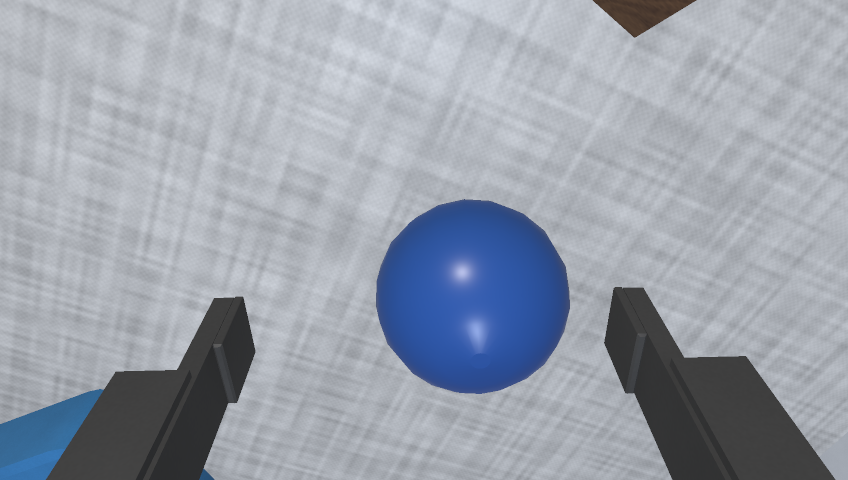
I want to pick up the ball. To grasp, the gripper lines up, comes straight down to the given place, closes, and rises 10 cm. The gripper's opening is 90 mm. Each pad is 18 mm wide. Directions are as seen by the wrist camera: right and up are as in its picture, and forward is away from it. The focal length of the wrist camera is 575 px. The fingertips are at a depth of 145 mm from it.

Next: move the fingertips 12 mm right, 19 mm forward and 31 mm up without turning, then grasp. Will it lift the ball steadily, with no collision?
No
